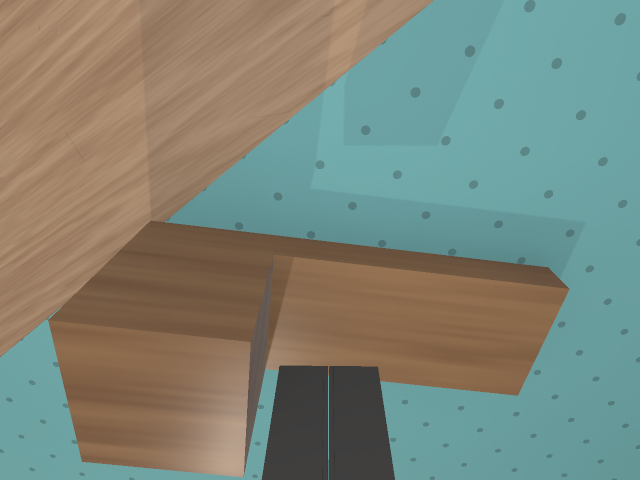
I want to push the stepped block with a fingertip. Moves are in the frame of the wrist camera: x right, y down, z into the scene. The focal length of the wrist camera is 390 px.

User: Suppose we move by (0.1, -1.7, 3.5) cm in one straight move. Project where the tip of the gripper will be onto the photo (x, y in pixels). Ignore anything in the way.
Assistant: (328, 305)

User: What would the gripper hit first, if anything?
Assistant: The stepped block

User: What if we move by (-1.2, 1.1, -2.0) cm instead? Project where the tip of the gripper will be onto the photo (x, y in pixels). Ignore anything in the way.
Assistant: (278, 465)

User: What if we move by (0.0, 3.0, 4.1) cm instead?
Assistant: (326, 423)
